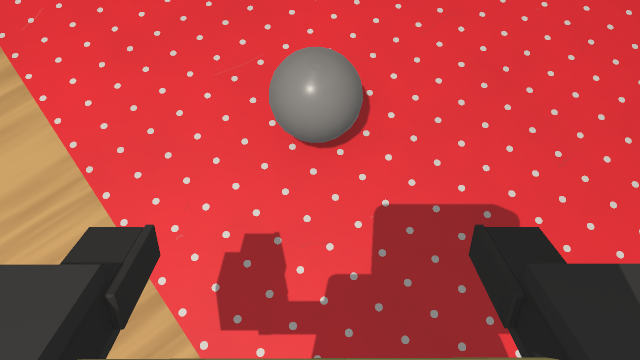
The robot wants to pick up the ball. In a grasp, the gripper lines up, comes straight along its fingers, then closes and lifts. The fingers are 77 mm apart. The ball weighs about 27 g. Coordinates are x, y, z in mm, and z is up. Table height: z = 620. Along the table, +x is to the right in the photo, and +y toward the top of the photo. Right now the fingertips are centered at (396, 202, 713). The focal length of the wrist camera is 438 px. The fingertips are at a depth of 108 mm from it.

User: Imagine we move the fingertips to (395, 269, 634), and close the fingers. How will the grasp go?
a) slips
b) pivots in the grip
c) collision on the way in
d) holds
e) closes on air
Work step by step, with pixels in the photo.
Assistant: Open fingertips: (231, 140) and (394, 140)
Their height above the table: 14 mm
Way in: clear.
The fingers overlap it by 7 mm from their tips.
They meet a corner or a slope.
That's too steep for friction to hold.
Answer: a

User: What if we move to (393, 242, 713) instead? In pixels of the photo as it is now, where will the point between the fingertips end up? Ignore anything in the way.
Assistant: (302, 99)

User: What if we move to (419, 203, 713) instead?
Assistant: (407, 236)
